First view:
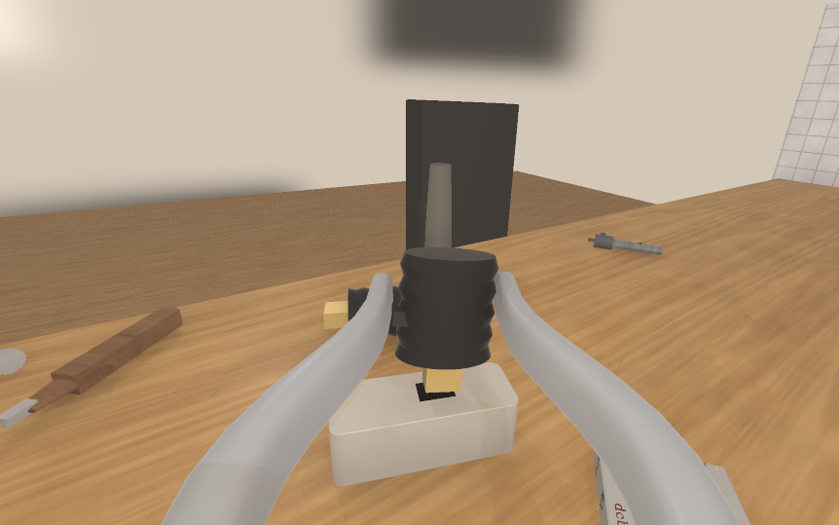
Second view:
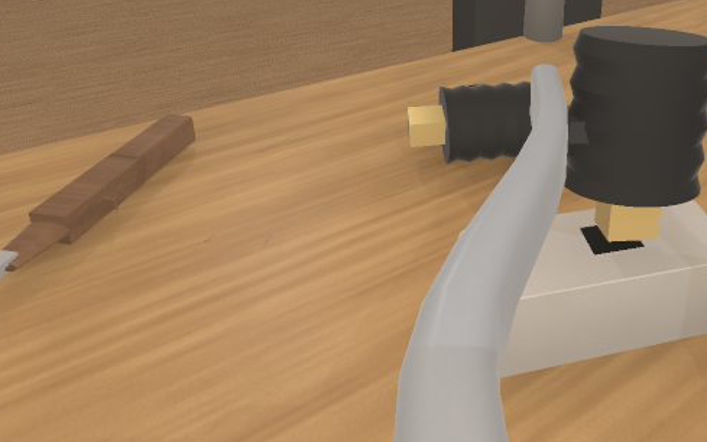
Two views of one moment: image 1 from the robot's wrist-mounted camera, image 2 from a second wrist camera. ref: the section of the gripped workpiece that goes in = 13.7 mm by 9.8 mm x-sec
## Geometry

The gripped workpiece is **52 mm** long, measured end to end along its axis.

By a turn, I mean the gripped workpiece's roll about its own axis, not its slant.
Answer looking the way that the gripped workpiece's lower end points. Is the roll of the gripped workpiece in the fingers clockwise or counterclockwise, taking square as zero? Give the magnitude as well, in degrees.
counterclockwise, 9°

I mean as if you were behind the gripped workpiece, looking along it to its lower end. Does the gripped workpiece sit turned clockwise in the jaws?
no

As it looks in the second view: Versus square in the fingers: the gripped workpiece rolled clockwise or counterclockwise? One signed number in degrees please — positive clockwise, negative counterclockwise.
-9

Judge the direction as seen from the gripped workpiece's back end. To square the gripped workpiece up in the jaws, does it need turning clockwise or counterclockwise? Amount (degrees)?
clockwise, 9°
